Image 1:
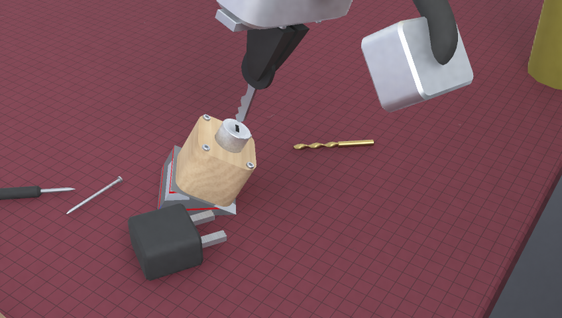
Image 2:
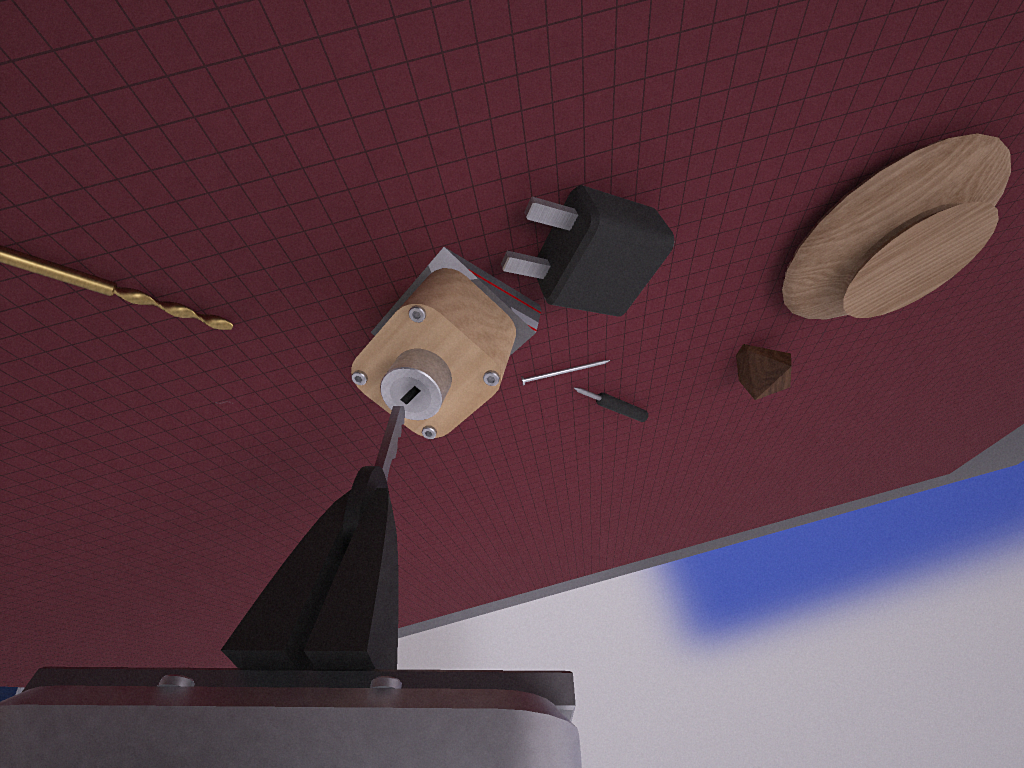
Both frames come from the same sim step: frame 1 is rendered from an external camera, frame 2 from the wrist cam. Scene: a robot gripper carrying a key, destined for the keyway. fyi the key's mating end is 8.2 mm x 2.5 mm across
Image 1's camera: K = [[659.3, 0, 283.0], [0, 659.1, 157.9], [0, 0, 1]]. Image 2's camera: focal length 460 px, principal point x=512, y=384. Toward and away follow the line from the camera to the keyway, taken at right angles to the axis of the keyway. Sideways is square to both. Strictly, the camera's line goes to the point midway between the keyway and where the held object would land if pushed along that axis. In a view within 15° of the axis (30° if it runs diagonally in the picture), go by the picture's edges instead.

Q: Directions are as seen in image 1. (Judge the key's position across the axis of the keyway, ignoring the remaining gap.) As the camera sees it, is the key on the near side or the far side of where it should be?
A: the far side
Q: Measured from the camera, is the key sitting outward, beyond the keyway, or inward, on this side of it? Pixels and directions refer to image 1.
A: Outward
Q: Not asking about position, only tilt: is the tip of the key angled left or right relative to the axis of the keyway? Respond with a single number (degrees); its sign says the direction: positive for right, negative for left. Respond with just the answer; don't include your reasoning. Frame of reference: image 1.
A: +10
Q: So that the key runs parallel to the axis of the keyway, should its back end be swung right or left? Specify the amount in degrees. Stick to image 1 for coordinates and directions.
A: 10° right
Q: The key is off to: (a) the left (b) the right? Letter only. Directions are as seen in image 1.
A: a
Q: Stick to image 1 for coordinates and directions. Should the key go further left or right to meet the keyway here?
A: right
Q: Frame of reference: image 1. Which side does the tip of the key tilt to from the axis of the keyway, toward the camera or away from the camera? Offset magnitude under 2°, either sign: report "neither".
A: Away
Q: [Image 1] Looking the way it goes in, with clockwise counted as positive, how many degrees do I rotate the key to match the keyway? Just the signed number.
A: +42
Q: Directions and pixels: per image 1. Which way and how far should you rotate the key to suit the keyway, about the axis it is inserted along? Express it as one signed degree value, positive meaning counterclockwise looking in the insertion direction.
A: -42°
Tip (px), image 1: x=238, y=120
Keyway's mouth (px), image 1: x=237, y=128
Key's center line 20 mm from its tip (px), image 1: x=247, y=96
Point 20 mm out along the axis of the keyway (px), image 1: x=251, y=106
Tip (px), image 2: x=400, y=409
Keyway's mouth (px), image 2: x=410, y=395
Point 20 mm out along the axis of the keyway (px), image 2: x=387, y=432
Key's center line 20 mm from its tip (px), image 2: x=387, y=454
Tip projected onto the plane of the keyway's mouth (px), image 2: x=404, y=403
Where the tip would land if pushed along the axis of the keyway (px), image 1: x=236, y=124
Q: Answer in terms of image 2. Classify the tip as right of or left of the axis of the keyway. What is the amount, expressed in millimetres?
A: 0 mm
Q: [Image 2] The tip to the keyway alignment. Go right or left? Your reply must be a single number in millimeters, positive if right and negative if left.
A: 0
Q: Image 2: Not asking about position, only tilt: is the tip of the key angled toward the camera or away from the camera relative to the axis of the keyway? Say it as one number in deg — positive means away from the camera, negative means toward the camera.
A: -1
